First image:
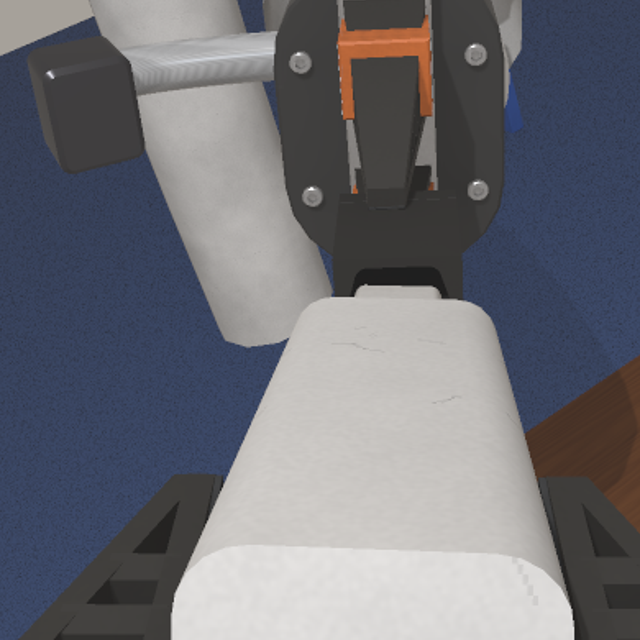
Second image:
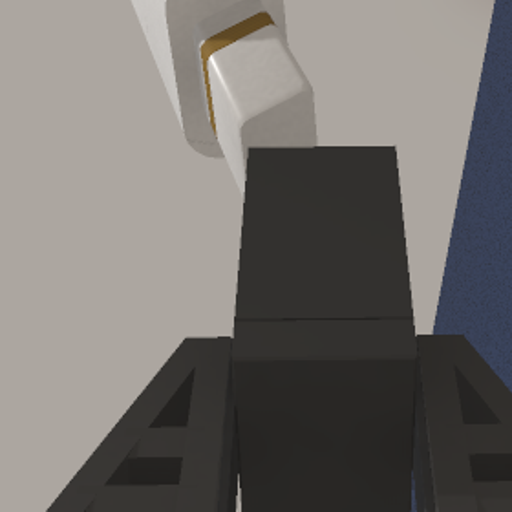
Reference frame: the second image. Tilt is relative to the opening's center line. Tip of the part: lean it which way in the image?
Left
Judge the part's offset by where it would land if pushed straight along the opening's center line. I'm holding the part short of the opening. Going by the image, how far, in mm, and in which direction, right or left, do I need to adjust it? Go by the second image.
4 mm, right
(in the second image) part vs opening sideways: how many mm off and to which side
4 mm, left
